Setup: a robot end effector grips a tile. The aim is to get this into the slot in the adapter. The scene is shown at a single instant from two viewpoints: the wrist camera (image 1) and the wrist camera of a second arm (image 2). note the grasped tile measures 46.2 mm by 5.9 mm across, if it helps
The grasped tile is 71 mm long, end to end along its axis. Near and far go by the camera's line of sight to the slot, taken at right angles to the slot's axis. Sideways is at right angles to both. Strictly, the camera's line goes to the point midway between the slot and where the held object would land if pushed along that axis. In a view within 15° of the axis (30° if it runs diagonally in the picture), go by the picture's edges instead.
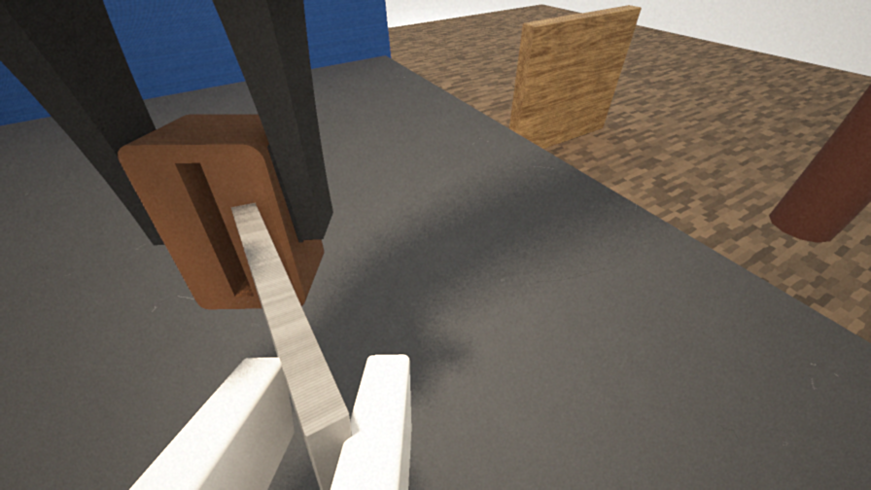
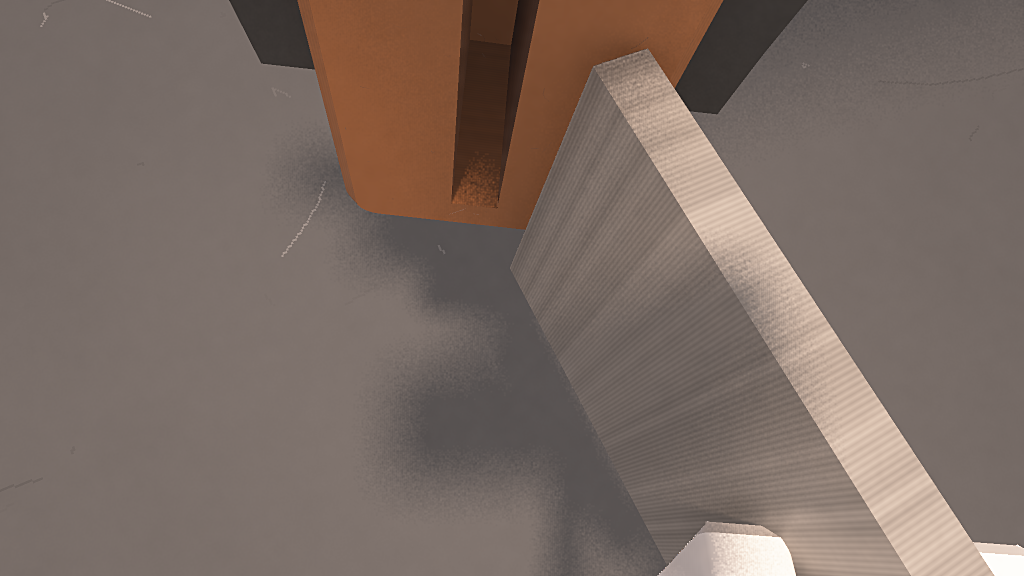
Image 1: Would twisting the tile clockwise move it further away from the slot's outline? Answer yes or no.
Yes
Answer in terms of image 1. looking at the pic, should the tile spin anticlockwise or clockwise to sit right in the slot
anticlockwise
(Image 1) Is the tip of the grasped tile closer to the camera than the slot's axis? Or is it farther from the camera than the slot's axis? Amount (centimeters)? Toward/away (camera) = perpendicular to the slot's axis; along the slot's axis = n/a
farther, 0.2 cm
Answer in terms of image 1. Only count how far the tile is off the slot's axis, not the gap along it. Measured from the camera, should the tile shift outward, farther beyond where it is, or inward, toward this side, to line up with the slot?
Inward
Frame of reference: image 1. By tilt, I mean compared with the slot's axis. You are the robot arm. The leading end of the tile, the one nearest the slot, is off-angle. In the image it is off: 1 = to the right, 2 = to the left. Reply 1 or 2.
2
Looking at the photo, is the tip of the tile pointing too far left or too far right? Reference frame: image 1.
It's pointing too far left.
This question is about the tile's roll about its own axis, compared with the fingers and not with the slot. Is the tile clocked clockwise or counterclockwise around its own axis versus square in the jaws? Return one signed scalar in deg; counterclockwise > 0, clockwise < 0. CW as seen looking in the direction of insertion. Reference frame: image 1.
-3
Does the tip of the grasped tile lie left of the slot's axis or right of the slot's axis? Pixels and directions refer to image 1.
right
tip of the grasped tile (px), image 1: (262, 271)
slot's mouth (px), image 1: (219, 238)
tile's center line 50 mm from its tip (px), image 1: (309, 401)
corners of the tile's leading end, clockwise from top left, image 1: (230, 207), (254, 202), (286, 321), (268, 327)
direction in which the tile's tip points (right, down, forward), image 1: [-0.54, -0.49, 0.69]
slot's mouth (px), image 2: (487, 105)
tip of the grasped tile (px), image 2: (560, 184)
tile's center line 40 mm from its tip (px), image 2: (736, 491)
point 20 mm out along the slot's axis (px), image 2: (470, 281)
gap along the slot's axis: 0.2 cm
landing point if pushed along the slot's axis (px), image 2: (561, 169)
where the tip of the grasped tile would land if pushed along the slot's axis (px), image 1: (264, 267)
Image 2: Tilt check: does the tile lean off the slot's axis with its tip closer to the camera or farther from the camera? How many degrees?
closer, 4°
